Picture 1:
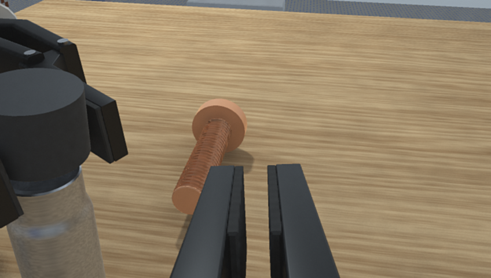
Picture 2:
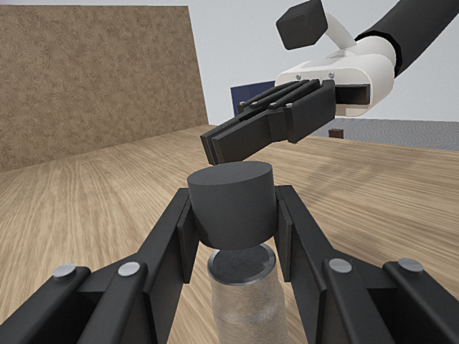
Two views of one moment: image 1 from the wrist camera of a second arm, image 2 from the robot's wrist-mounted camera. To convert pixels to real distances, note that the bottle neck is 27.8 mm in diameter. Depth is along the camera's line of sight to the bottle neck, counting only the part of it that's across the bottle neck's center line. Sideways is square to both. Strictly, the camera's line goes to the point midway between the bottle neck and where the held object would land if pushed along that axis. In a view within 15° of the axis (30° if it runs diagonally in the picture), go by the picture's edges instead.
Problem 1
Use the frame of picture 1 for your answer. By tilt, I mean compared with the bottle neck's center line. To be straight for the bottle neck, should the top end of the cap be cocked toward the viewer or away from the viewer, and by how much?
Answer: Away from the viewer, 5°
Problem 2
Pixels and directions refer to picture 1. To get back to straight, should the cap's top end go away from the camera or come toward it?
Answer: Away
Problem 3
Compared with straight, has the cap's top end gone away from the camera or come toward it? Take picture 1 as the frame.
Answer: Toward
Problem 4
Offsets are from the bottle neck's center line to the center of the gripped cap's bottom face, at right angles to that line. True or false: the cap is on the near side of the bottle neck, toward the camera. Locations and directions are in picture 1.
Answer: True
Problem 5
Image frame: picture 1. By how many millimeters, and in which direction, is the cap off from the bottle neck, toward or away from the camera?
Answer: 4.8 mm toward the camera
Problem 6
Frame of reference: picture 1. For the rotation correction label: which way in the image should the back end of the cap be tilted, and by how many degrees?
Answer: Left, 2°
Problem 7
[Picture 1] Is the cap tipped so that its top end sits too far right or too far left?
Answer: right
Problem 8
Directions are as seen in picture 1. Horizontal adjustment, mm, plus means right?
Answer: -1.5 mm
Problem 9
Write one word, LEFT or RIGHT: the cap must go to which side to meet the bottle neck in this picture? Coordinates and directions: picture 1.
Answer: LEFT
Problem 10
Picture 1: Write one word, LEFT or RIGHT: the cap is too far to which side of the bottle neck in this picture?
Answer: RIGHT
